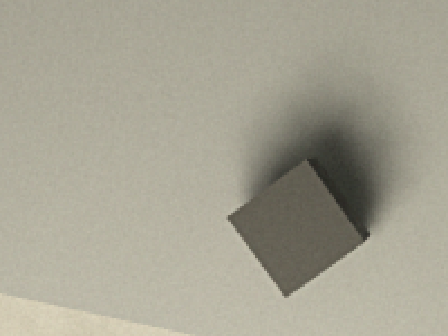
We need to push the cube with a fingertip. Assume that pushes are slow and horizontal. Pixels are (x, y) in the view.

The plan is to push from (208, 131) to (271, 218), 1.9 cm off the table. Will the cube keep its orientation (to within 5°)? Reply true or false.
false
